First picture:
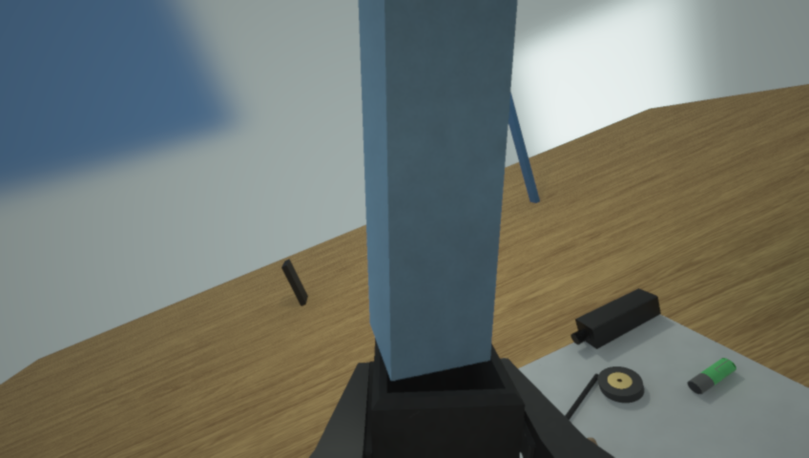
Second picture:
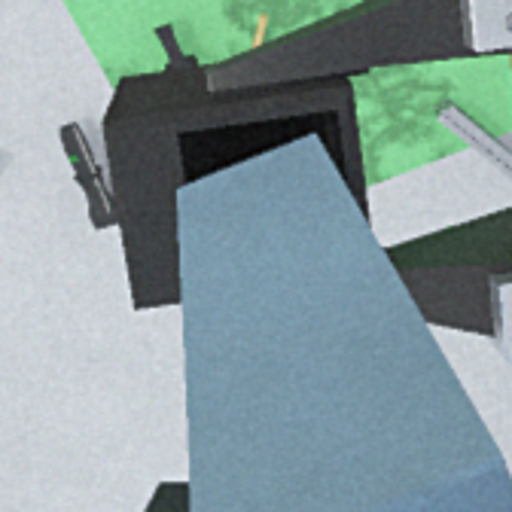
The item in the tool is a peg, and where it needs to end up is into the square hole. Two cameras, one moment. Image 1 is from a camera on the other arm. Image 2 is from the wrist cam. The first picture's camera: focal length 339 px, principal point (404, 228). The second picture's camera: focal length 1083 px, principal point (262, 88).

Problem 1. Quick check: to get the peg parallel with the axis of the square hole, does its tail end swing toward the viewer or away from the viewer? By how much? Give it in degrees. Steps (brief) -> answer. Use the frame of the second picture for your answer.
If it were straight, the peg would be seen about 19° from end-on
It's seen about 19° from end-on
Its tail end leans 19 - 19 = 0°
=> 0 deg
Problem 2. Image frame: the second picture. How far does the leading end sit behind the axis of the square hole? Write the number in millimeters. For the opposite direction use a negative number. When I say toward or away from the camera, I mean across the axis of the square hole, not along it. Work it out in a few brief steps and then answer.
The second picture: leading end at (272, 225), square hole at (268, 198)
The first picture: leading end at (424, 341), square hole at (437, 355)
Let g be the gap along the axis, d the offset away from the second picture's camera, and s the offset to the right in the second picture
s ≈ -0.3 mm
In the second picture it looks 5.3 mm out along the axis: 0.3 g + 0.96 d = 5.3
In the first picture it looks 3.5 mm out along the axis: 0.83 g - 0.12 d - 0.54 s = 3.5
Solving: g = 4.6 mm, d = 4.1 mm
=> 4.1
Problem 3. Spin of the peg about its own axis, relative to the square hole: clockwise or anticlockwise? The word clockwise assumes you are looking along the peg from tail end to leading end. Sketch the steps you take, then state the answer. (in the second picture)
Across its leading end, its midline runs from (207, 252) to (337, 199)
Matched to the square hole, that would run from (203, 237) to (341, 214)
So it's rolled about 13° anticlockwise
=> Anticlockwise
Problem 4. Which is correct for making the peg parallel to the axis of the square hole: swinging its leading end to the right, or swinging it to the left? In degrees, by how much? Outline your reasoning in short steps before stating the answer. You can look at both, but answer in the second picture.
Leading end at (272, 225)
50 mm back along its center line: (306, 333)
If it were straight, that would be at (293, 332)
The difference has a component of 12.6 px to the right
At about 6.77 px/mm, that's 12.6 / 6.77 = 1.9 mm
Its tail end leans asin(1.9 / 50) = 2° that way, so its leading end points to the left
=> 2 deg right
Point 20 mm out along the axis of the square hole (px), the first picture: (439, 294)
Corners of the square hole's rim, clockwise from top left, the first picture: (386, 329), (475, 327), (505, 388), (386, 393)
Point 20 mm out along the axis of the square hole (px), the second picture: (275, 231)
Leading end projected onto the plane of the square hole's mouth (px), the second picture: (271, 218)
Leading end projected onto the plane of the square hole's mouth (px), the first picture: (424, 355)
